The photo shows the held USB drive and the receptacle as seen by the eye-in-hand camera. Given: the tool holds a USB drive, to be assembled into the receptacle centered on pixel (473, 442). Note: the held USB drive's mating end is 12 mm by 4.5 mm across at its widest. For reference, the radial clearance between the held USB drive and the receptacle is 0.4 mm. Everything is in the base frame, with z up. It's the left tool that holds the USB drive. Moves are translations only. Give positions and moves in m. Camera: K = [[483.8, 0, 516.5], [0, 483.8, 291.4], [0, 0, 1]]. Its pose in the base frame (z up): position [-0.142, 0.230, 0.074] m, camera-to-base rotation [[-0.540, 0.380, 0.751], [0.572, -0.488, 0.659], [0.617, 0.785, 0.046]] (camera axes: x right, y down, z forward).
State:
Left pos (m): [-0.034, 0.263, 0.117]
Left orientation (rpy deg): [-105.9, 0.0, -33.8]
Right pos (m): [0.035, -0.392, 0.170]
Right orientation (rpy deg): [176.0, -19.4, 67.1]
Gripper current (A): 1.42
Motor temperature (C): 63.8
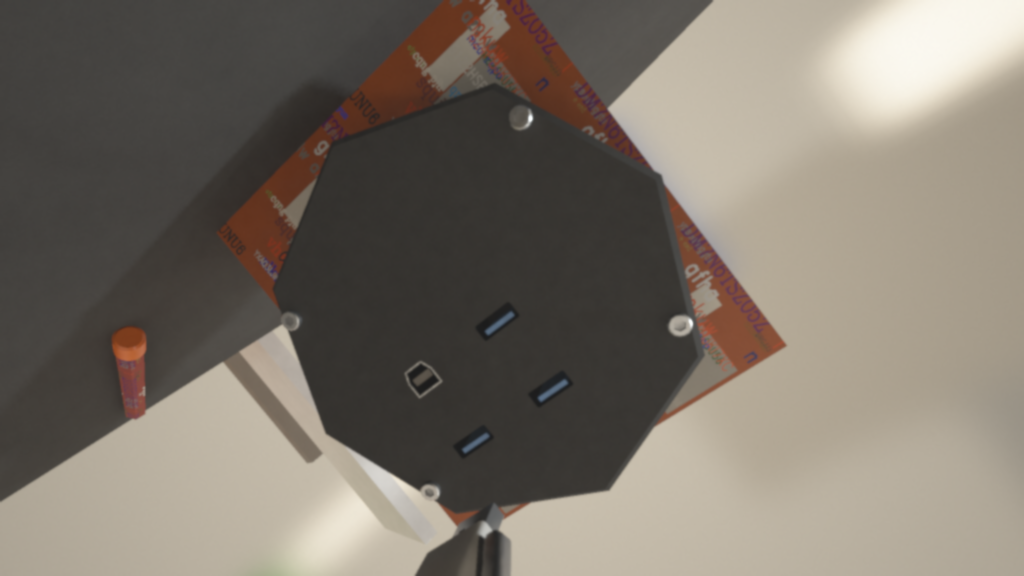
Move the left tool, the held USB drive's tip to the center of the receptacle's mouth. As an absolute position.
[-0.021, 0.281, 0.105]

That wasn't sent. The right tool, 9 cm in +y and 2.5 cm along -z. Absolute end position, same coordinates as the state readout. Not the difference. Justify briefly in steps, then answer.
Now at [0.035, -0.392, 0.170]
Move by [0.000, 0.090, -0.025]
x: 0.035 + 0.000 = 0.035
y: -0.392 + 0.090 = -0.302
z: 0.170 - 0.025 = 0.145
=> [0.035, -0.302, 0.145]

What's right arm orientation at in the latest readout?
[176.0, -19.4, 67.1]
